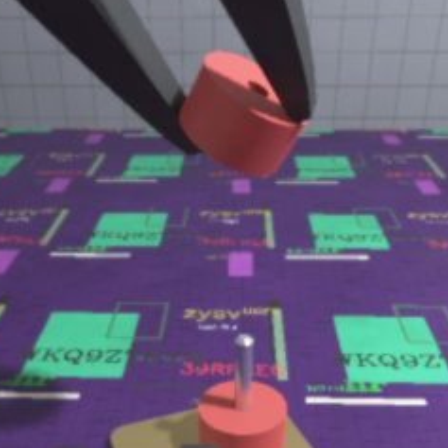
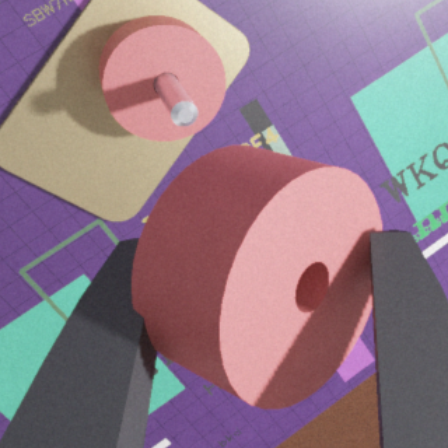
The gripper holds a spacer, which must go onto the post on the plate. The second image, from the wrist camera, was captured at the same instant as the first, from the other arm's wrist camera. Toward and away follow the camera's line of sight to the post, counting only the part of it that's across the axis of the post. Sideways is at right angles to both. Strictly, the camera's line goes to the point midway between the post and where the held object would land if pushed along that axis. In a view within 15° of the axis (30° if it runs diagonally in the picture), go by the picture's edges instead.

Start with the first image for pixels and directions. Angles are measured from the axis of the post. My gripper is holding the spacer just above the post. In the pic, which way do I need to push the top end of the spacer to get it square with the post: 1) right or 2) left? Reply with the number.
2

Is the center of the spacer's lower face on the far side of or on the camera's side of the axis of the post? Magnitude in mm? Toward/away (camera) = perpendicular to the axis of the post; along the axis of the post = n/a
far side, 2.1 mm

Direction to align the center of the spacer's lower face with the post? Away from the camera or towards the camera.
towards

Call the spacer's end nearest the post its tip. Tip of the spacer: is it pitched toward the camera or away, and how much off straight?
Away, 13°

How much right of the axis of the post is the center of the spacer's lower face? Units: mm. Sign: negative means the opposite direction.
-6.6

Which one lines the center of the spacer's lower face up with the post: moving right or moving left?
right
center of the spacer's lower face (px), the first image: (229, 139)
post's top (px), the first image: (243, 336)
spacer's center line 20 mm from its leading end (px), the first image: (257, 90)
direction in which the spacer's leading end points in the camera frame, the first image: [-0.45, 0.62, 0.65]
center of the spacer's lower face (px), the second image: (225, 253)
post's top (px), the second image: (185, 115)
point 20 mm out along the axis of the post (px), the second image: (198, 137)
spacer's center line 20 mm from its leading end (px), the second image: (308, 285)
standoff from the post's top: 81.3 mm
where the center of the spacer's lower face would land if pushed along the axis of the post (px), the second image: (161, 122)
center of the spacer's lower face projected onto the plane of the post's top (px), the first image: (228, 334)

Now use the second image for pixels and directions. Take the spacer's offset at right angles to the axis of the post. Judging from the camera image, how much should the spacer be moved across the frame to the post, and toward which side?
6.8 mm toward the right

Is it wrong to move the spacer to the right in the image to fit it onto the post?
No

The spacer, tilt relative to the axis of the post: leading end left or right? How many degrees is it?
left, 29°

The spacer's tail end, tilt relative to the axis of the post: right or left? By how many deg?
right, 29°
